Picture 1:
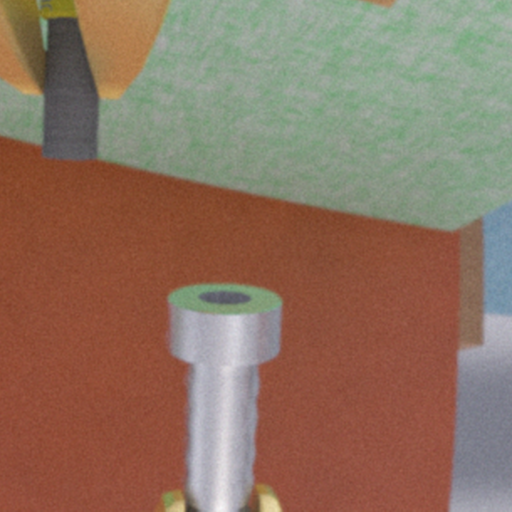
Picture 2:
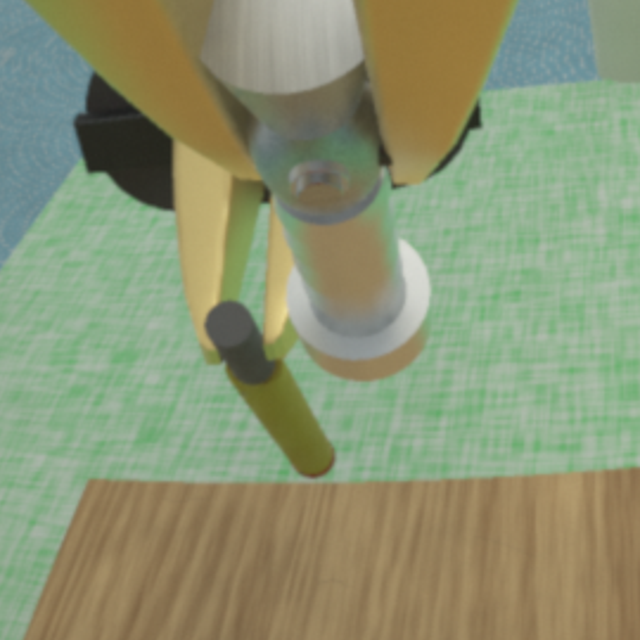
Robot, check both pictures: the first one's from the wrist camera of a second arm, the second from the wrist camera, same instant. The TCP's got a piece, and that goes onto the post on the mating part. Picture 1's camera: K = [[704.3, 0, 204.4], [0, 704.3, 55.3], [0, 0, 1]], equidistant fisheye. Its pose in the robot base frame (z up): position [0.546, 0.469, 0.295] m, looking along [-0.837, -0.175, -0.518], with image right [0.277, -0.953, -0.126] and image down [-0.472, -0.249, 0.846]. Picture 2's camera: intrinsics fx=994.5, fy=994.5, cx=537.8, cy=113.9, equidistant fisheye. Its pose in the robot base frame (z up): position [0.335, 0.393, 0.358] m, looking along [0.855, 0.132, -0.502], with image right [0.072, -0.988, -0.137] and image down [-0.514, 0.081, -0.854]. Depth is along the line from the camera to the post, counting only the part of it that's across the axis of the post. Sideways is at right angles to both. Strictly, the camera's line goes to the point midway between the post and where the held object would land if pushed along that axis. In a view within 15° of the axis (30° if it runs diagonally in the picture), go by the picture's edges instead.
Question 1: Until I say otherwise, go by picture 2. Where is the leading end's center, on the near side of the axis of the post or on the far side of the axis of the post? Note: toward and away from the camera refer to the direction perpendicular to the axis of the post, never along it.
near side
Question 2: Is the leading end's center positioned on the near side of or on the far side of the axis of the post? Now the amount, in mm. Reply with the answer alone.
near side, 18.9 mm
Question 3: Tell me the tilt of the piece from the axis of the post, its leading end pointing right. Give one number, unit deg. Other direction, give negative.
-0.3
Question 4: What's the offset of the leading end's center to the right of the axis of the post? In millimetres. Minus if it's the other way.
19.3
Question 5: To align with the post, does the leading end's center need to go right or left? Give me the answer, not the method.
left
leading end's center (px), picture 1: [225, 297]
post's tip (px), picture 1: [69, 157]
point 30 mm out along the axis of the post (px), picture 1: [68, 348]
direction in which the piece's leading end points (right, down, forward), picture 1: [0.03, -1.00, 0.07]
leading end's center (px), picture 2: [364, 317]
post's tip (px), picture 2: [228, 323]
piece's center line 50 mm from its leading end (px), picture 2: [312, 115]
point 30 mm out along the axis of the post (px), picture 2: [181, 244]
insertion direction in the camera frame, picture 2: [-0.05, 0.55, 0.83]
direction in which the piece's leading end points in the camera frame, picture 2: [-0.05, 0.56, 0.83]
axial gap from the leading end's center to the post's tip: 23.8 mm
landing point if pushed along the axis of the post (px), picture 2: [380, 372]
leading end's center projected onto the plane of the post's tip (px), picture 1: [230, 157]
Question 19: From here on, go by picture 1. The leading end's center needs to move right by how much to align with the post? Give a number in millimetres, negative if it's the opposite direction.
-25.0
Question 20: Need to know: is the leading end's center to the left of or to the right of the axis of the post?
right
